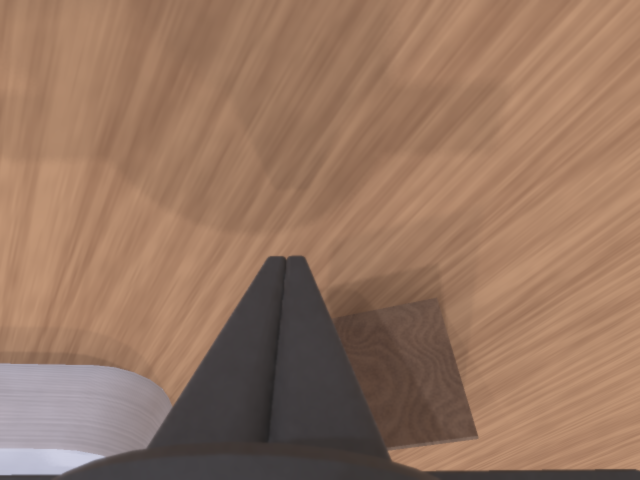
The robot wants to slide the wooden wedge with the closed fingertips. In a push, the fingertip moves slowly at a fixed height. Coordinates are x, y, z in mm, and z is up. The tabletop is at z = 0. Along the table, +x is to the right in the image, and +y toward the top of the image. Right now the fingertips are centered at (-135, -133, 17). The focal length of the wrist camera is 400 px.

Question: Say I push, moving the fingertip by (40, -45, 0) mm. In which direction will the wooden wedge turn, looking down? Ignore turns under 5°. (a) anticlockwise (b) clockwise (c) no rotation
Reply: b

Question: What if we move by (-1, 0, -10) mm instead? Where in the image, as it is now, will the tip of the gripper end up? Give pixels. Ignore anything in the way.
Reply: (287, 238)
